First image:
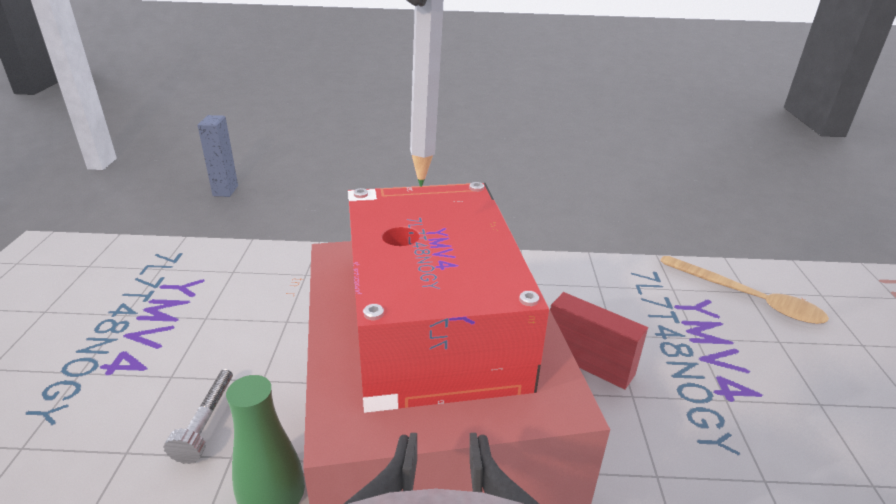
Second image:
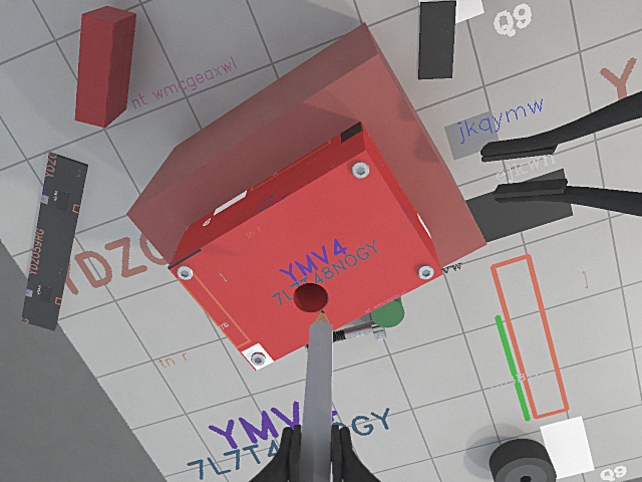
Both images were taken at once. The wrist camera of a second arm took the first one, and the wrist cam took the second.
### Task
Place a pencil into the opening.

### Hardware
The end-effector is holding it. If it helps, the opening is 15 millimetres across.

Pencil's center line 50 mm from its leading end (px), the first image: (427, 44)

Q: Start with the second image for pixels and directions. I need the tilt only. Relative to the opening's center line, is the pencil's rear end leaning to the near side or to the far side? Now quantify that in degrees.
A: Near side, 2.1°
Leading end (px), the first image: (420, 186)
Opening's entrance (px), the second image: (310, 298)
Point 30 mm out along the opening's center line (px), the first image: (399, 167)
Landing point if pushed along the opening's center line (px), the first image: (420, 248)
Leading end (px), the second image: (322, 311)

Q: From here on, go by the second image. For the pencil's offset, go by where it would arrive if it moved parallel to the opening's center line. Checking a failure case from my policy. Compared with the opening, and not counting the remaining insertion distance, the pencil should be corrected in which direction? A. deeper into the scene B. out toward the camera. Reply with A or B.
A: A
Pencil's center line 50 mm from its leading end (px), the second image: (318, 397)
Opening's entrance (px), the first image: (400, 235)

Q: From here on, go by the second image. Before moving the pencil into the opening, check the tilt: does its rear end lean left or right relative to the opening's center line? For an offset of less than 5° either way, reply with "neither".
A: neither
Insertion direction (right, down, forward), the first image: [-0.02, 0.84, 0.54]
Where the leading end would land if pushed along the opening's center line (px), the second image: (323, 275)
